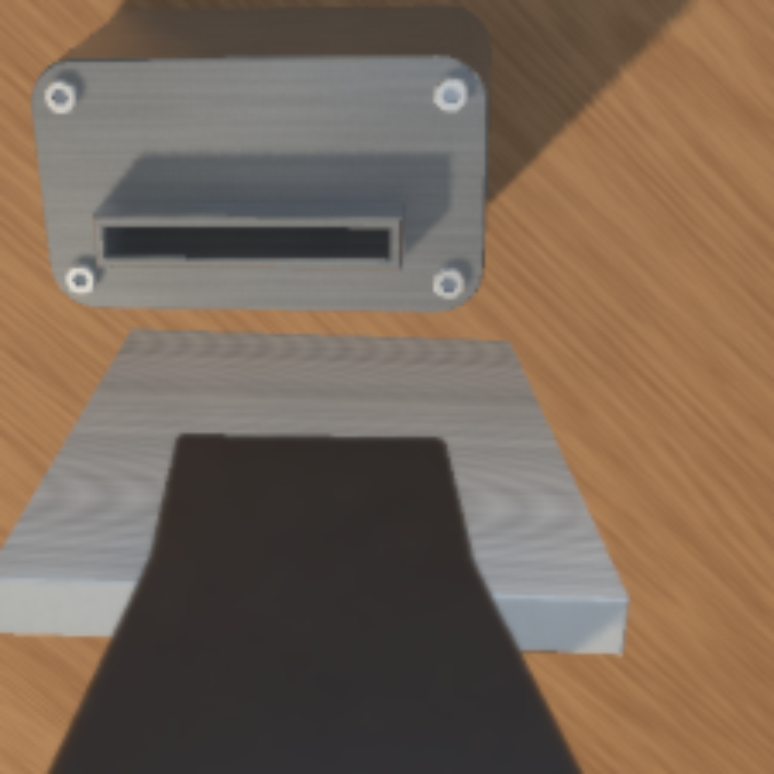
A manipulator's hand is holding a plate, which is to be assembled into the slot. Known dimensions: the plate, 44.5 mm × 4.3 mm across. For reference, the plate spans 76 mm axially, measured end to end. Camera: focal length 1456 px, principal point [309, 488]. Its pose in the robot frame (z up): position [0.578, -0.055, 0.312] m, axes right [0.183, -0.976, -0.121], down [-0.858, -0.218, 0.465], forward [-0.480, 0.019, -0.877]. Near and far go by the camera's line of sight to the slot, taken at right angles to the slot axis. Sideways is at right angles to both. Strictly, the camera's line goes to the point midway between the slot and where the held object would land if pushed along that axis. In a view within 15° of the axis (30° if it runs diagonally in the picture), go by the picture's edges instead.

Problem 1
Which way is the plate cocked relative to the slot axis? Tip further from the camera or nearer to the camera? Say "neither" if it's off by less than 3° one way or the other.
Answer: Further
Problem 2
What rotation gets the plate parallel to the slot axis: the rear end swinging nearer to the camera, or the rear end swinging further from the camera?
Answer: Further
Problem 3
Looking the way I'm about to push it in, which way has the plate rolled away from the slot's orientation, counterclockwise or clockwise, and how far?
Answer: Clockwise, 3°.
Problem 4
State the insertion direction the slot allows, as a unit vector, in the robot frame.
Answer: [0.00, 0.00, -1.00]
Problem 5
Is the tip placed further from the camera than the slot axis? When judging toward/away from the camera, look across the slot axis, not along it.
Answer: No
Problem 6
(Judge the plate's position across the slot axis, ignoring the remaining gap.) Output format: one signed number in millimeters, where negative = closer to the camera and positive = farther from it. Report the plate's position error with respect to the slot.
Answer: -12.4
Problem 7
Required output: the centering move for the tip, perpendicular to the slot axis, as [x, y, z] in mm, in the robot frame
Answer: [-9.4, 16.7, 0.0]
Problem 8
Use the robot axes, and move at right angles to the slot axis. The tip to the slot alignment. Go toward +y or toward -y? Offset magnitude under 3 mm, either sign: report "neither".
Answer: +y
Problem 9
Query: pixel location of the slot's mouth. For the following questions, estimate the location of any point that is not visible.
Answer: [246, 243]
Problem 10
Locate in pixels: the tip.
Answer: [319, 351]
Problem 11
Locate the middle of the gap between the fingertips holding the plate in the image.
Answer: [309, 526]
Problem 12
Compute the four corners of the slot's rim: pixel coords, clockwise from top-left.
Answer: [103, 227], [390, 228], [390, 259], [106, 257]
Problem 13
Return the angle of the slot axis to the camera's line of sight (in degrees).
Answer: 21
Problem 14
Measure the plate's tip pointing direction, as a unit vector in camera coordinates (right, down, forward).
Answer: [0.02, -0.33, 0.94]
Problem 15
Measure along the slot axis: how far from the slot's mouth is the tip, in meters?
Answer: 0.0571 m
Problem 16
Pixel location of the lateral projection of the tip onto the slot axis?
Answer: [171, 392]
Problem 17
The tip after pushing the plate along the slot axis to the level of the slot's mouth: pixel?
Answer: [362, 208]
